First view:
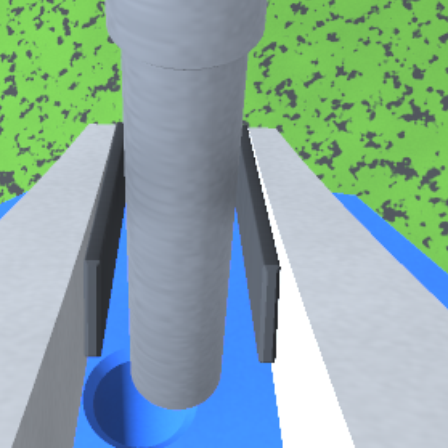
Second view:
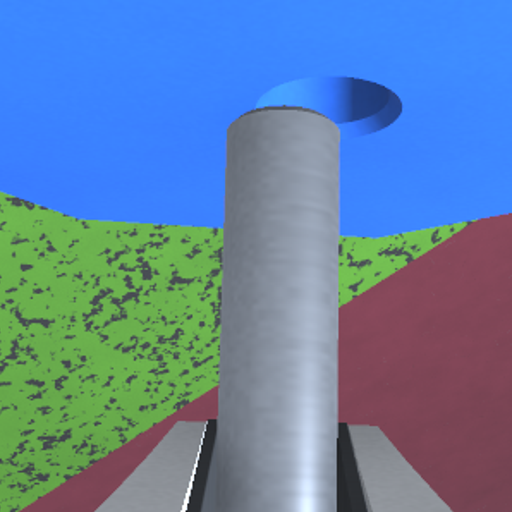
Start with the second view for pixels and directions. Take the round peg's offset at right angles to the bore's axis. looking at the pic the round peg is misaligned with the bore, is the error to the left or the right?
to the left
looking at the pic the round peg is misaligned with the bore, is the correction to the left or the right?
to the right
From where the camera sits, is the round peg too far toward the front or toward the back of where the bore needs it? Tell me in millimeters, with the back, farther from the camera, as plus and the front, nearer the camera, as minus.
+3.7 mm
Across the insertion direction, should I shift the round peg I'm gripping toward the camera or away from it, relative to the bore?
I should shift it toward the camera.
